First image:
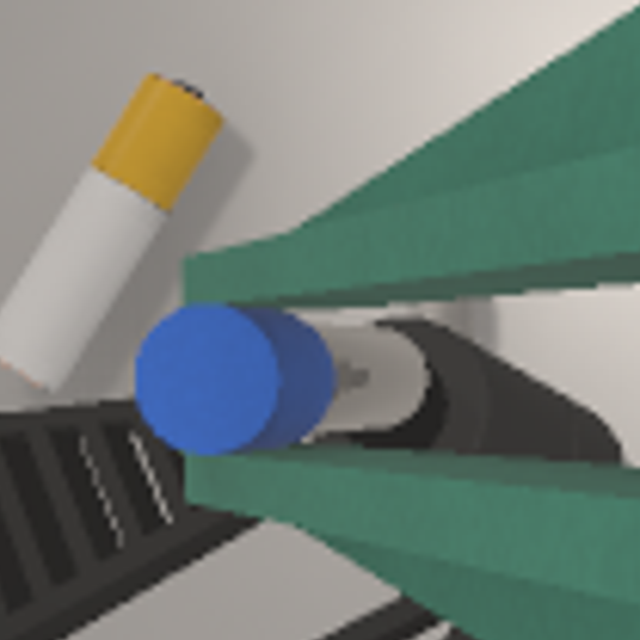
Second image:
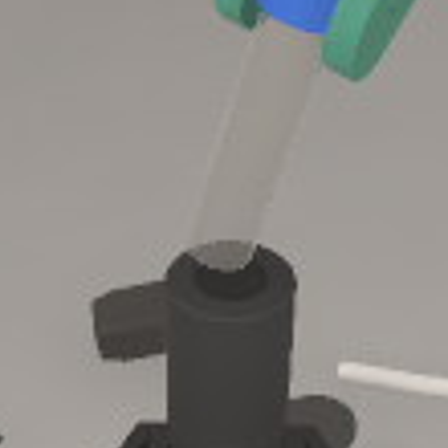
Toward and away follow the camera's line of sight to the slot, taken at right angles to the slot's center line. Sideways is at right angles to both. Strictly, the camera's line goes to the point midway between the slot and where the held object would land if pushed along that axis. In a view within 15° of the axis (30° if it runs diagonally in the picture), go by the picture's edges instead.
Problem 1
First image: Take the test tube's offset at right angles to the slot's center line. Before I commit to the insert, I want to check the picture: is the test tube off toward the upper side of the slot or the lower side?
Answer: It's off toward the upper side in the picture.

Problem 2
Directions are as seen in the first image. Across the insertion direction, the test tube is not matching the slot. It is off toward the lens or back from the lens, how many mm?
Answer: Back from the lens, 1 mm.

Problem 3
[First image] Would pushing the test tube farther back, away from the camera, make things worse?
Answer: Yes

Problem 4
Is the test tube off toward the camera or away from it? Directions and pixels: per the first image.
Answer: away

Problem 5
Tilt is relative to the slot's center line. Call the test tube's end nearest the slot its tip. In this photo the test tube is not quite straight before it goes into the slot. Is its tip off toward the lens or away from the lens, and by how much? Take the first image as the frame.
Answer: Away from the lens, 14°

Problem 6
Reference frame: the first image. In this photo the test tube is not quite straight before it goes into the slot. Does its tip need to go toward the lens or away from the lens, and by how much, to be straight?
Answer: Toward the lens, 14°

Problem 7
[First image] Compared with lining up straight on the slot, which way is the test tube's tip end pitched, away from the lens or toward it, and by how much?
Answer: Away from the lens, 14°

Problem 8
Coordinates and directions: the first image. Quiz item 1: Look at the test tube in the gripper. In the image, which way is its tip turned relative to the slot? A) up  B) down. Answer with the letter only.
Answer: A

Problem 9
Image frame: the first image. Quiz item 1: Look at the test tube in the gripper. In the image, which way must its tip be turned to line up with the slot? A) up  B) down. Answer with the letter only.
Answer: B
